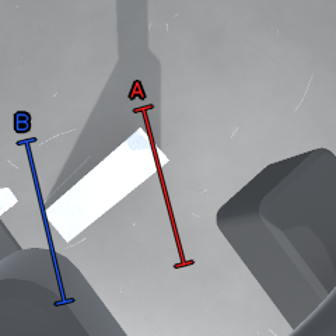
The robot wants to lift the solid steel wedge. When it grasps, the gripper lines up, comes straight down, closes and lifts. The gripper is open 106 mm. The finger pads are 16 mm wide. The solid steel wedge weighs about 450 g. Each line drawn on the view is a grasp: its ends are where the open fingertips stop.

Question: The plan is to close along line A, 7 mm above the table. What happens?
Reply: It's held firmly, and lifts cleanly.
